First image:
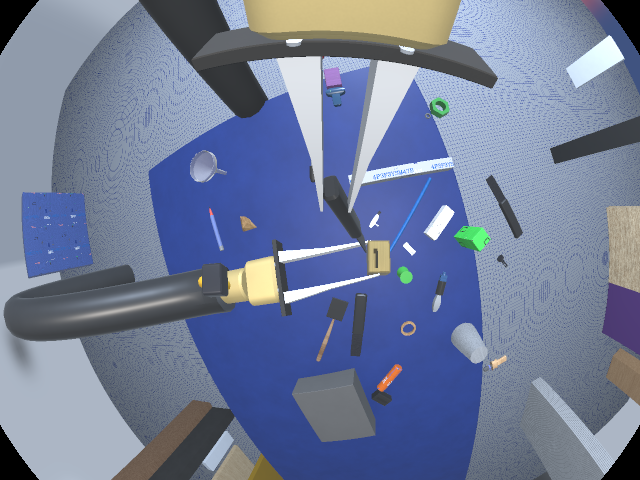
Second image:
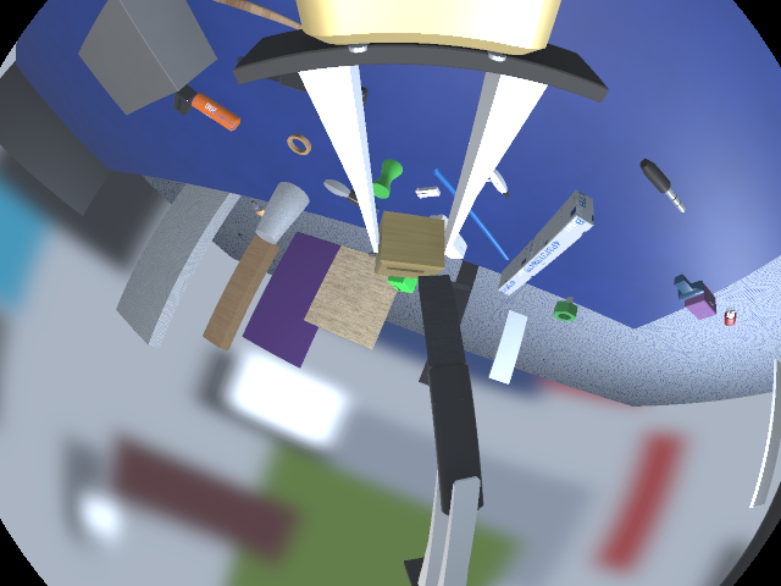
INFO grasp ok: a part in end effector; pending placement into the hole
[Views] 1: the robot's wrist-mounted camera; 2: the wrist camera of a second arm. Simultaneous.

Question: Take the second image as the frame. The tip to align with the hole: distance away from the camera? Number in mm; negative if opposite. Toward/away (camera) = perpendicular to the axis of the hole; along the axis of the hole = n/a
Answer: 8.5
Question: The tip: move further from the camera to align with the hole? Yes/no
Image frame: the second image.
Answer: yes
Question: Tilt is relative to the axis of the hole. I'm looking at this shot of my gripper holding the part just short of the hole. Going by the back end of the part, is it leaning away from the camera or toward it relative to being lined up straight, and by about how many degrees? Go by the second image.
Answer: Toward the camera, 12°
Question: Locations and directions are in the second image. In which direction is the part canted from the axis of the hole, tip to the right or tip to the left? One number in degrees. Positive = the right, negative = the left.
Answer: -9
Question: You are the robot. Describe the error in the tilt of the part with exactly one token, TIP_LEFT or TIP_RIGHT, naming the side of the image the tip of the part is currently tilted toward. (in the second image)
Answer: TIP_LEFT
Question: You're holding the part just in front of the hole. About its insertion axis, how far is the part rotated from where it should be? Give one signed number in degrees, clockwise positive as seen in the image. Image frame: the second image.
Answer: -7°
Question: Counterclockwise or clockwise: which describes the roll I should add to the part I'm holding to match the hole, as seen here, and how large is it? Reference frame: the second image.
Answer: Clockwise, 7°.
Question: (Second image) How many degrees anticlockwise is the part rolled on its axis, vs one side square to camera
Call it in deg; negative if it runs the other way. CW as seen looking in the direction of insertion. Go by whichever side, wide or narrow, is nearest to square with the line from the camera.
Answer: -15
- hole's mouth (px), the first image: (375, 258)
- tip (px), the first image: (365, 245)
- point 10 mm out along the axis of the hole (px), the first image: (376, 256)
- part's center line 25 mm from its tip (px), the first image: (361, 238)
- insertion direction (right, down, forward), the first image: [0.14, 0.25, 0.96]
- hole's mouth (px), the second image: (405, 270)
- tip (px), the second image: (433, 275)
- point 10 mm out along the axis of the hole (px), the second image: (404, 285)
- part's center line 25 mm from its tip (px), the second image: (440, 316)
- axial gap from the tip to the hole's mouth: 5.4 mm
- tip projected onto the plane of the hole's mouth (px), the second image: (433, 266)
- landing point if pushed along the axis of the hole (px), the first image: (365, 246)
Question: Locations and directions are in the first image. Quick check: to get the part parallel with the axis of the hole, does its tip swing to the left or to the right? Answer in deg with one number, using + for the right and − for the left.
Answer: -13
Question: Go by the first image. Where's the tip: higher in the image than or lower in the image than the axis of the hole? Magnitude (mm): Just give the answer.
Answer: higher, 14.4 mm
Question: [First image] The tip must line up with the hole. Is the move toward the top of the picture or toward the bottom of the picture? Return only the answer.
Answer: down
